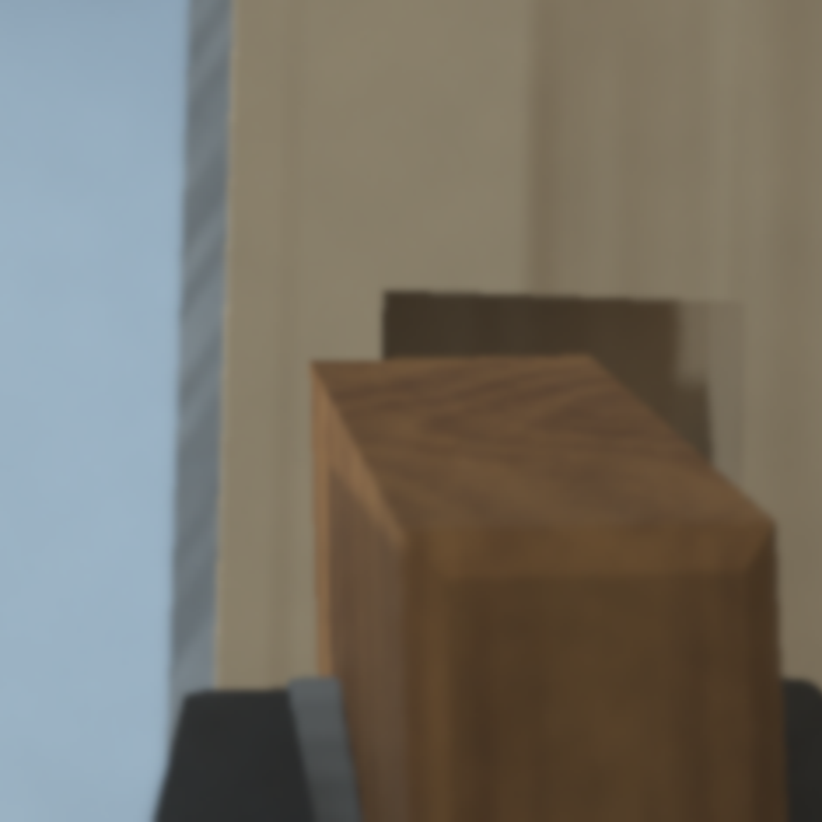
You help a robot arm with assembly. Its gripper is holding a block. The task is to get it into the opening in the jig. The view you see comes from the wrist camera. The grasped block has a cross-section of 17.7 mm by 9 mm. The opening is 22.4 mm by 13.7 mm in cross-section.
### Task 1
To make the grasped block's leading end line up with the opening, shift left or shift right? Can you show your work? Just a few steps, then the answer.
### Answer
Leading end at (454, 634), opening at (558, 600)
Gap along the axis ≈ 21.2 mm
Pushed straight in, it lands at (416, 555)
Its miss has a component of 142.1 px left
Scale that way ≈ 26.65 px/mm
Offset = 142.1 / 26.65 = 5.3 mm
=> right
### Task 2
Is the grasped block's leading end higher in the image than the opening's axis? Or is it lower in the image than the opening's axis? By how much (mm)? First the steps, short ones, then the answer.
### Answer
Leading end at (454, 634), opening at (558, 600)
Gap along the axis ≈ 21.2 mm
Pushed straight in, it lands at (416, 555)
Its miss has a component of 44.9 px up in the image
Scale that way ≈ 27.48 px/mm
Offset = 44.9 / 27.48 = 1.6 mm
=> higher, 1.6 mm
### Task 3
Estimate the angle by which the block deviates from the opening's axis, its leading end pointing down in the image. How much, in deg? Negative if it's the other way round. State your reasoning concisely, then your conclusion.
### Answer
Leading end at (454, 634)
20 mm back along its center line: (531, 779)
If it were straight, that would be at (504, 738)
The difference has a component of 41.0 px down in the image
At about 38.49 px/mm, that's 41.0 / 38.49 = 1.1 mm
Its rear end leans asin(1.1 / 20) = 3° that way, so its leading end points up in the image
=> -3
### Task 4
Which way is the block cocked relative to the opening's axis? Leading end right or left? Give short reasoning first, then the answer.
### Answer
Leading end at (454, 634)
20 mm back along its center line: (531, 779)
If it were straight, that would be at (504, 738)
The difference has a component of 26.4 px right
At about 37.06 px/mm, that's 26.4 / 37.06 = 0.7 mm
Its rear end leans asin(0.7 / 20) = 2° that way, so its leading end points left
=> left
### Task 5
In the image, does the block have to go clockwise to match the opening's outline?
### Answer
Yes.
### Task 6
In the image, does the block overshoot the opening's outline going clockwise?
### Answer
No.
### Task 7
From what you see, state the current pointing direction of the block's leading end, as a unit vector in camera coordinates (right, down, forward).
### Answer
[-0.01, 0.11, 0.99]
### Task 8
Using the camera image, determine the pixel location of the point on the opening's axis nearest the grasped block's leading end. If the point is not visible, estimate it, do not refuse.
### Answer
(621, 687)
